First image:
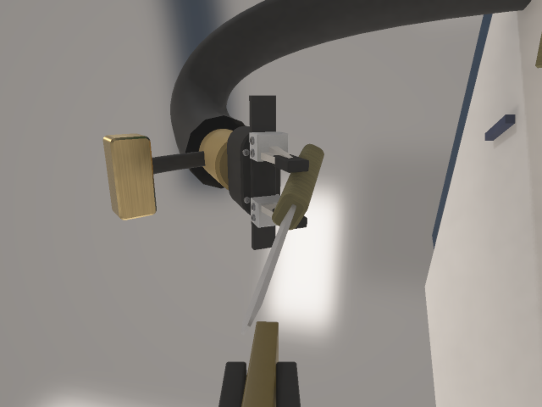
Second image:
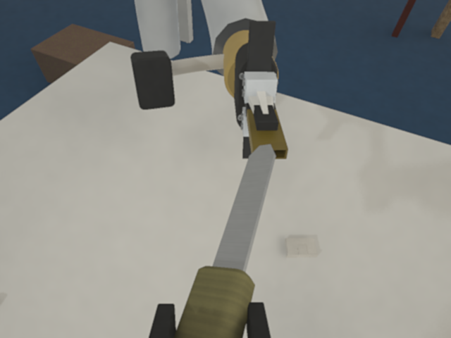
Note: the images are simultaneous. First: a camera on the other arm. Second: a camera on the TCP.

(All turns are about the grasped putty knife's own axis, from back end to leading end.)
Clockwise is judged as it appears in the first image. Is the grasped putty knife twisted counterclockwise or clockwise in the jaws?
clockwise
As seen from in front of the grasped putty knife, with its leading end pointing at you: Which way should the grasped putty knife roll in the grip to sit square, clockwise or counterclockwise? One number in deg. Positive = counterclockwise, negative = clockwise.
29
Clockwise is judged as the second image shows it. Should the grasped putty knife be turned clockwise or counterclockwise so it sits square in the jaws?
clockwise
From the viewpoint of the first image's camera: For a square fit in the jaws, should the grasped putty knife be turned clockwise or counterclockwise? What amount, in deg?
counterclockwise, 29°
